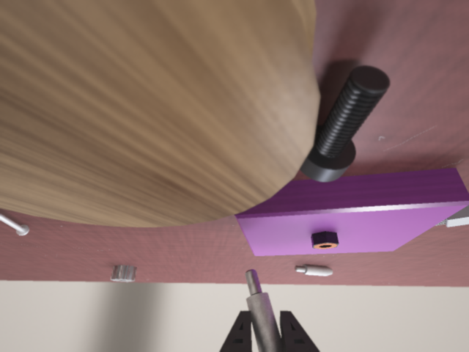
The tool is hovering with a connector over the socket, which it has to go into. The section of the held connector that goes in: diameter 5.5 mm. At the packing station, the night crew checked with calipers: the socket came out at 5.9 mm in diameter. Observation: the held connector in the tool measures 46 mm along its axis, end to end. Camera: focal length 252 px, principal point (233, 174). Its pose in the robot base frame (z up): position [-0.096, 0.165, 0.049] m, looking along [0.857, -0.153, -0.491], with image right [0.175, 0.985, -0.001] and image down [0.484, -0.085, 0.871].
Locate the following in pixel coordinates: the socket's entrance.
(325, 246)

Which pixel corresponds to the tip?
(250, 270)

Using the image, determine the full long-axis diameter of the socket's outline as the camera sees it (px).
13 px

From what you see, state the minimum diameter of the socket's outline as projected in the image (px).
3 px

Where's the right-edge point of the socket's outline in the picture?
(332, 245)

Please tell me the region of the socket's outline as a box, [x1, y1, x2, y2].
[318, 244, 332, 247]

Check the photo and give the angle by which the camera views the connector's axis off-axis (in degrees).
74°

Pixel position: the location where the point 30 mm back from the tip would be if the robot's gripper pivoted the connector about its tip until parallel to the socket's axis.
(252, 350)

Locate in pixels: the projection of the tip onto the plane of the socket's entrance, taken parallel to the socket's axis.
(249, 247)

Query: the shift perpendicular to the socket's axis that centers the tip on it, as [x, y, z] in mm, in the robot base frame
[3.1, 35.2, 0.0]

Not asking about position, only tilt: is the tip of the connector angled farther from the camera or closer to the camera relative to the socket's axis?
farther

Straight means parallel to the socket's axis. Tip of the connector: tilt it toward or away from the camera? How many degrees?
Toward, 5°

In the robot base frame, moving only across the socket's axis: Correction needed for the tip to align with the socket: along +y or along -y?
+y

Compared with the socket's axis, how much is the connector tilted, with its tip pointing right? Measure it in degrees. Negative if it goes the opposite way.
-15

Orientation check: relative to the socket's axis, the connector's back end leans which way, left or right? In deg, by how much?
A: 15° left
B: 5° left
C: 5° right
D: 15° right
D
